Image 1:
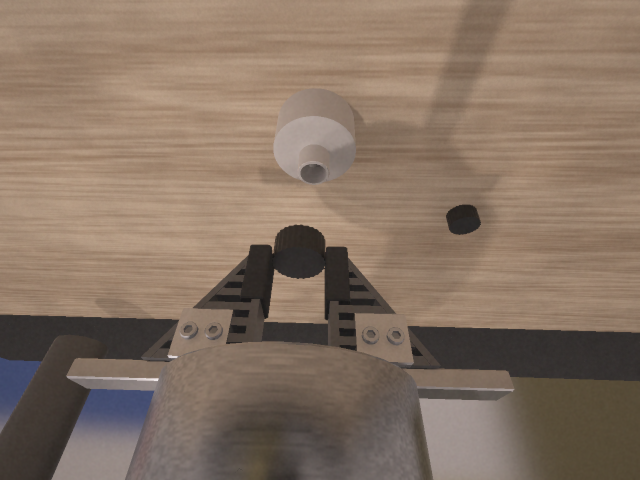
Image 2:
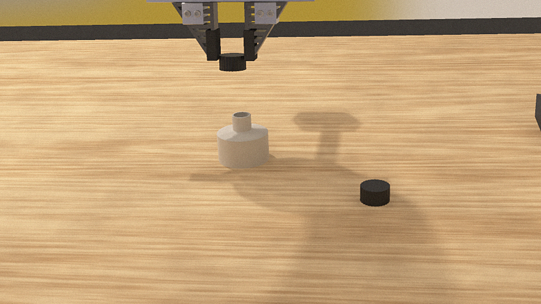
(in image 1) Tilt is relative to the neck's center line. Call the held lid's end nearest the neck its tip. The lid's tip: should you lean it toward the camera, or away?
toward

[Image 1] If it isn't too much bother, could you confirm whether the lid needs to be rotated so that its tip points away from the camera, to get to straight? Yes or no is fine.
No

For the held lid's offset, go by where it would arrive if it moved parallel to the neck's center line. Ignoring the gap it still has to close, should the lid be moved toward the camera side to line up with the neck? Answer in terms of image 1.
Yes

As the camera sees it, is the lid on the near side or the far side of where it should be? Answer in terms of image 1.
the far side

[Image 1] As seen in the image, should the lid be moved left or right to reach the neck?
Right

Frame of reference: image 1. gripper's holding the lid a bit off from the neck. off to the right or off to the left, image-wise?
to the left
